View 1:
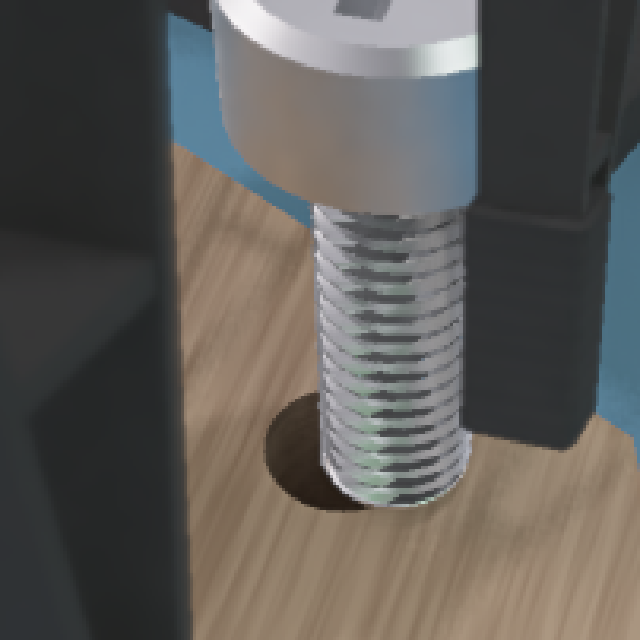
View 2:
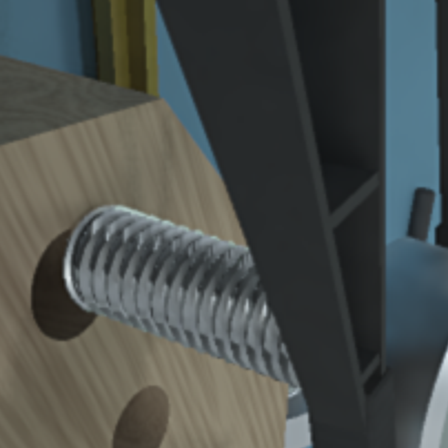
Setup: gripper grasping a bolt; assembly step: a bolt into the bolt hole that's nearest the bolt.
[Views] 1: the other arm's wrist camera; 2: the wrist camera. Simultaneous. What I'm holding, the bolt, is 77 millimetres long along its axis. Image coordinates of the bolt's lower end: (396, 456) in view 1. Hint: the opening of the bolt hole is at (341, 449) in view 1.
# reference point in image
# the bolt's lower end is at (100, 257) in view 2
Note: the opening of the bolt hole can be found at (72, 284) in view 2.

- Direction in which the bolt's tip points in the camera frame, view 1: [0.02, 0.55, 0.84]
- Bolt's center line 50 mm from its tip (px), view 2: (337, 340)
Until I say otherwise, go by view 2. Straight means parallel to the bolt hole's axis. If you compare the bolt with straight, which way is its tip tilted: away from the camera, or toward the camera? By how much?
Away from the camera, 5 degrees
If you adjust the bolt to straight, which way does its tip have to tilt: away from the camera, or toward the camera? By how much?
Toward the camera, 5 degrees
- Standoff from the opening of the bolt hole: 0.9 mm
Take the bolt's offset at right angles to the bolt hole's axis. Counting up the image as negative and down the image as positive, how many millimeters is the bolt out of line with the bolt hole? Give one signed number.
-6.3 mm
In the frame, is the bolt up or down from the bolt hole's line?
It's up from the line in the frame.
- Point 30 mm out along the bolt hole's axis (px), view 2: (218, 333)
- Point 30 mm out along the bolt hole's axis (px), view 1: (347, 293)
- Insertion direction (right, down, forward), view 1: [-0.02, 0.48, 0.87]
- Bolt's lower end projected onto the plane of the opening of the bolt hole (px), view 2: (96, 255)
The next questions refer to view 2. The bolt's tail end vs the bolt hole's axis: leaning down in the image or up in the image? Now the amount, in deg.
Down, 1°
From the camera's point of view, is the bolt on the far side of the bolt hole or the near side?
The far side
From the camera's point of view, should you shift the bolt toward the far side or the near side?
The near side
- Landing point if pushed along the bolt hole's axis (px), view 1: (396, 461)
